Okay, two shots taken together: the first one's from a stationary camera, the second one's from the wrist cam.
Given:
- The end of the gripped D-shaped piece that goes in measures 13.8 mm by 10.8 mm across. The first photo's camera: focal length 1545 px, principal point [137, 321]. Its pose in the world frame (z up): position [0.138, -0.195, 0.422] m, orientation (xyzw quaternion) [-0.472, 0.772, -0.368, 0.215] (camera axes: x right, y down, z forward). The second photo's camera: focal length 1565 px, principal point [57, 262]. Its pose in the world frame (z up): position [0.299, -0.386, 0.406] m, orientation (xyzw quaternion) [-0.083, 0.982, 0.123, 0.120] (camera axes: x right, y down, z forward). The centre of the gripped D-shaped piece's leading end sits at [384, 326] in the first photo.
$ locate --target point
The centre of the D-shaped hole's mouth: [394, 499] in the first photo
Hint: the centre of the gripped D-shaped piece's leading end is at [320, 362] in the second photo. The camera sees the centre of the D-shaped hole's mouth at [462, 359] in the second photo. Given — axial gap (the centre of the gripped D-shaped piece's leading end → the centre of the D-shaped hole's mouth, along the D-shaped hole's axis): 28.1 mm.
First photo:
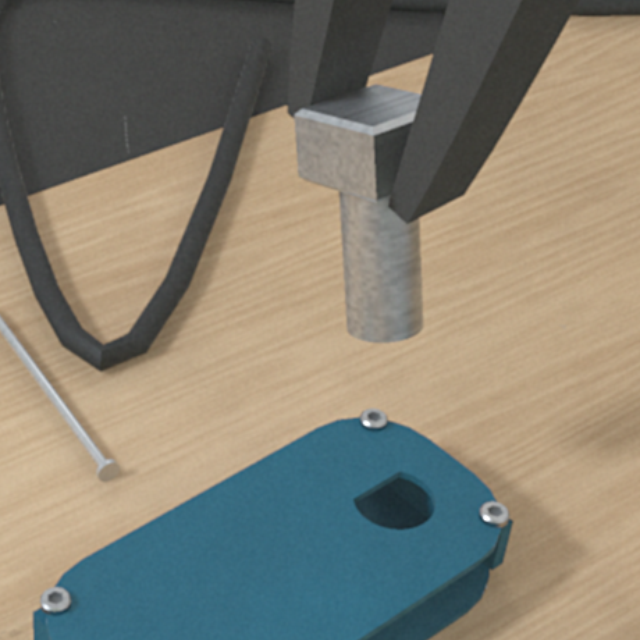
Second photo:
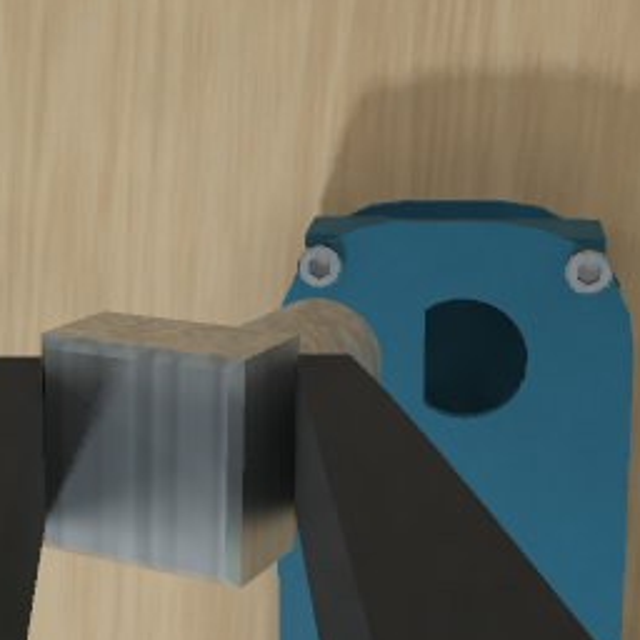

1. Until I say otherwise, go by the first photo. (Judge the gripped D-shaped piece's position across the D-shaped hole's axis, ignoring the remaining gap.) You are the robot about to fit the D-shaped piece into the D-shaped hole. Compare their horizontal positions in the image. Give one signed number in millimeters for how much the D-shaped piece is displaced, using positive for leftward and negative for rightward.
+7 mm
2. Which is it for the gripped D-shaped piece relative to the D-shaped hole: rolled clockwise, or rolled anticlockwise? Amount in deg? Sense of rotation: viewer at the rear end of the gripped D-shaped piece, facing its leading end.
Clockwise, 1°
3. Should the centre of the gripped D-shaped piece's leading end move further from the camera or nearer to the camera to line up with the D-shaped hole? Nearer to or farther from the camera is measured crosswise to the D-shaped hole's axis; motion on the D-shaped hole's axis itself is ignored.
Nearer
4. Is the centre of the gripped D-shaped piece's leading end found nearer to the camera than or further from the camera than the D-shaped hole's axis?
Further
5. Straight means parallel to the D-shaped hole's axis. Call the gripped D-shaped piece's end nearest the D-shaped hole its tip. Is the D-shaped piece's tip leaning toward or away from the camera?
It's leaning toward the camera.
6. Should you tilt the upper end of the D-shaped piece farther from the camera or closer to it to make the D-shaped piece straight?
closer
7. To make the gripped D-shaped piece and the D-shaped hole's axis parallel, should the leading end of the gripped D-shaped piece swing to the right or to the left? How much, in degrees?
Left, 10°
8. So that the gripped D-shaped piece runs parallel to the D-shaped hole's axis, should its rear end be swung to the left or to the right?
Right
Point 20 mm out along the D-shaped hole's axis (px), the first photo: [408, 420]
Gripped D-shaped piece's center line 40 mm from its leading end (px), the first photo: [374, 113]
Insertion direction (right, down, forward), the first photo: [-0.02, 0.77, 0.64]
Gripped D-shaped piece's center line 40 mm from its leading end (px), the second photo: [141, 456]
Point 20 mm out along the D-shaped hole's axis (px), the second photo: [460, 409]
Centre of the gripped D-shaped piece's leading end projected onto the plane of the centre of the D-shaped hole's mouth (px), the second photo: [342, 297]
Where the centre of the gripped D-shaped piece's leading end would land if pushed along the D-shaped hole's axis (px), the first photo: [367, 439]
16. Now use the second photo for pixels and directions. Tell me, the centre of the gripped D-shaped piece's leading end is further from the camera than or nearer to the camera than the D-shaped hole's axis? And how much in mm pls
Nearer, 5 mm
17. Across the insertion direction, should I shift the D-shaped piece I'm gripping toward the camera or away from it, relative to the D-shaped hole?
I should shift it away from the camera.
